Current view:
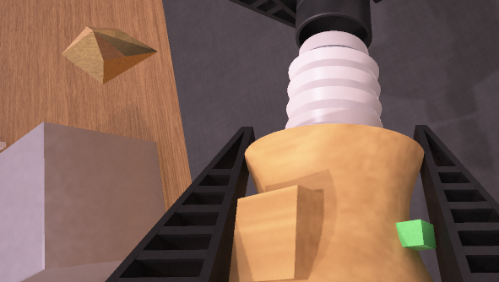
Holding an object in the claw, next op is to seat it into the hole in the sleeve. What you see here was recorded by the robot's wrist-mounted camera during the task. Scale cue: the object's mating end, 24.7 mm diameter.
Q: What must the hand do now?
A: It's lined up and straight, so slide it straight in.
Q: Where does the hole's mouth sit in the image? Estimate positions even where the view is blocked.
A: (333, 40)
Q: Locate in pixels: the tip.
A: (333, 52)
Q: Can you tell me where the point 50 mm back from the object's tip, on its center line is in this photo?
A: (334, 188)
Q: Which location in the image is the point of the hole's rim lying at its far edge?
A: (333, 60)
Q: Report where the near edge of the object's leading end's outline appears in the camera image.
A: (333, 30)
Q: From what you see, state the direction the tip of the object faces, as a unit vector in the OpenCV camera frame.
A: [-0.01, -0.89, 0.46]
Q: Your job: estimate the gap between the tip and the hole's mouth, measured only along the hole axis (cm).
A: 0.56 cm
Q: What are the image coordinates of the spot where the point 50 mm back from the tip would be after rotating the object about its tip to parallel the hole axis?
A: (334, 188)
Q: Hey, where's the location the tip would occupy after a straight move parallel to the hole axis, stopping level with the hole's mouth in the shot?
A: (333, 40)
